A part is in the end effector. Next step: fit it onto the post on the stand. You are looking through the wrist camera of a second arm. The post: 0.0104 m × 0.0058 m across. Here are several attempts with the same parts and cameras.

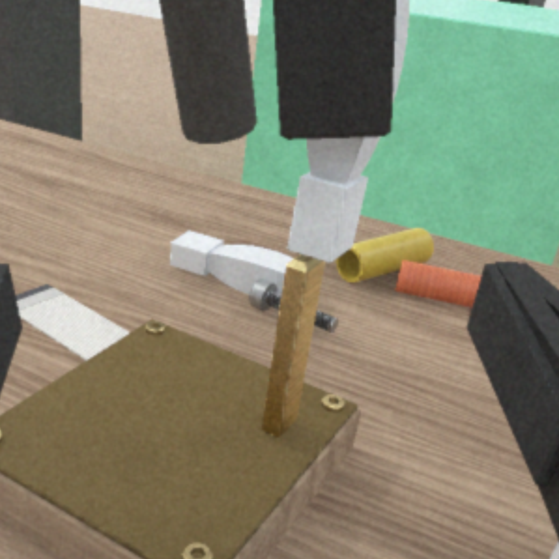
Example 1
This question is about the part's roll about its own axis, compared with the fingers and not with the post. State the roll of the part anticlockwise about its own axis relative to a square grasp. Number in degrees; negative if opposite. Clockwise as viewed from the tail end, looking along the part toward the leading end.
-18
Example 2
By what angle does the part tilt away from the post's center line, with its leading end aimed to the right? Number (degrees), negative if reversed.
-2
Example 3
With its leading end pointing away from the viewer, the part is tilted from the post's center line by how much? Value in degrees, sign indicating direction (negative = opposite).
-5
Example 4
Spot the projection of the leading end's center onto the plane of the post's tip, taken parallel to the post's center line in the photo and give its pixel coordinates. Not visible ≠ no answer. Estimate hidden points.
(319, 253)
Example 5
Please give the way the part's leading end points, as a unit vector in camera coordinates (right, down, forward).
[-0.13, 0.89, 0.44]
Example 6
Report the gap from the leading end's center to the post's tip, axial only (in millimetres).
1

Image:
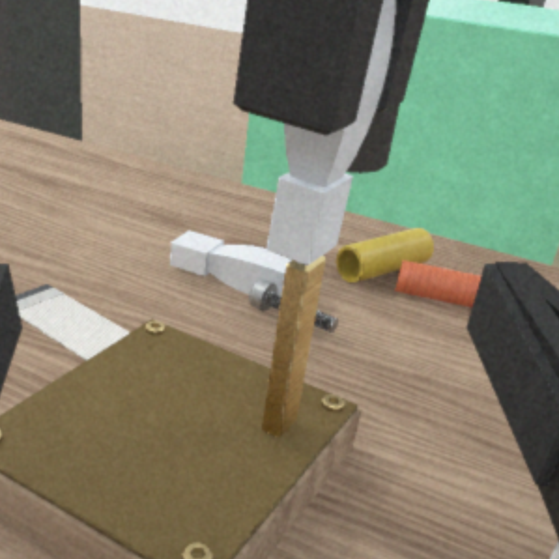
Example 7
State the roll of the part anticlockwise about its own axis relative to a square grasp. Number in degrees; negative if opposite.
0
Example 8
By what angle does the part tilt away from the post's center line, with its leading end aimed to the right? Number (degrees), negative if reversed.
-2
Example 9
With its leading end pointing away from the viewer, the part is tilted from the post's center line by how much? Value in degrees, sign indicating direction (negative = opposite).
0
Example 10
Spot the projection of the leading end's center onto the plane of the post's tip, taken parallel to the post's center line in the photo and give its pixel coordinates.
(300, 256)
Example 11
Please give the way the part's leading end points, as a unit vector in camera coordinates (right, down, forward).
[-0.12, 0.84, 0.53]
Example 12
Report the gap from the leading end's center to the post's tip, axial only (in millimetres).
2
